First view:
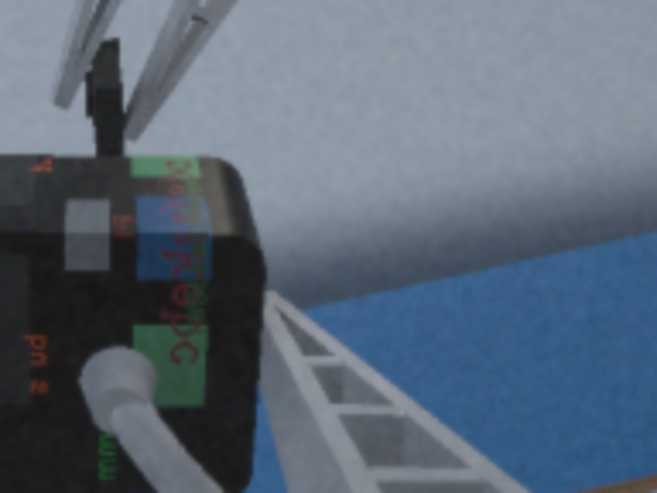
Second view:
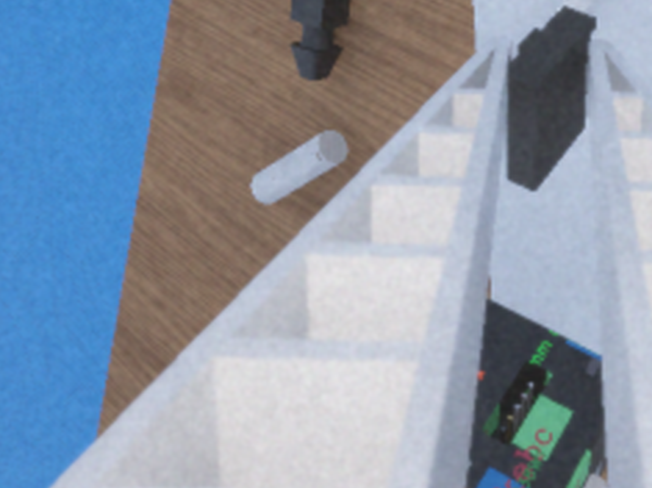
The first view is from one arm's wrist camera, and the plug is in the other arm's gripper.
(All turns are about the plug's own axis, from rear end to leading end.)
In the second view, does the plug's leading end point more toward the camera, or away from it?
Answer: Away

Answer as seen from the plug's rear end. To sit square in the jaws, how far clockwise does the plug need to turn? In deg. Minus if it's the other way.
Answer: -29

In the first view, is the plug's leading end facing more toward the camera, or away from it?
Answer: Toward
